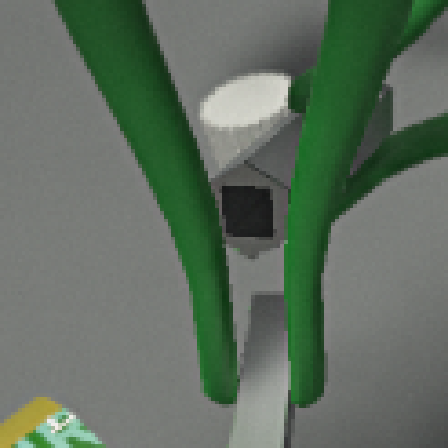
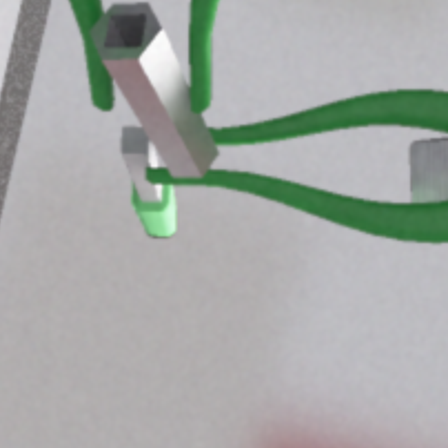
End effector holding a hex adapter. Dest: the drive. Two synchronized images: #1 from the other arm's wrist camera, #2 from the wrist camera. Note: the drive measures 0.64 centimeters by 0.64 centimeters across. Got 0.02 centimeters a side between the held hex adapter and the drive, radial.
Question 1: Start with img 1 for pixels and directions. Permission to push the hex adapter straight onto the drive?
Not yet. Swing the hex adapter's back end 16° left and 11° to the near side, pivoting on its leading end. Twist it 3° counterclockwise, as seen from its back end. Move the hex adapter 6 mm right and 12 mm to the far side. Then guide it straight on.

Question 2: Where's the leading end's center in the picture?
(247, 211)

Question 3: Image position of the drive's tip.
(278, 313)

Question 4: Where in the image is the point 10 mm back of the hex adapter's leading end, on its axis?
(274, 186)

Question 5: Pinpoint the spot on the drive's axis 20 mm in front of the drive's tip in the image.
(290, 225)

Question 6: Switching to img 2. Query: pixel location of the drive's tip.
(135, 140)

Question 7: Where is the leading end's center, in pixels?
(190, 153)

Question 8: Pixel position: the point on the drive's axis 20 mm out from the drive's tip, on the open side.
(129, 120)

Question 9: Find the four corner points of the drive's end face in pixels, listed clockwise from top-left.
(122, 125), (149, 126), (148, 154), (120, 153)

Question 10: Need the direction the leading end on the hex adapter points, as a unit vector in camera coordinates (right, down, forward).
[0.20, 0.49, 0.85]

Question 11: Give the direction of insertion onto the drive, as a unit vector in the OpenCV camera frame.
[-0.03, 0.27, 0.96]

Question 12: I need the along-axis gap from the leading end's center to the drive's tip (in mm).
4

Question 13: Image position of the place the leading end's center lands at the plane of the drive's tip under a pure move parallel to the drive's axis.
(190, 157)

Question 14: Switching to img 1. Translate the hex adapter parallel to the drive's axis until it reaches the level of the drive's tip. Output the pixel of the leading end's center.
(244, 231)
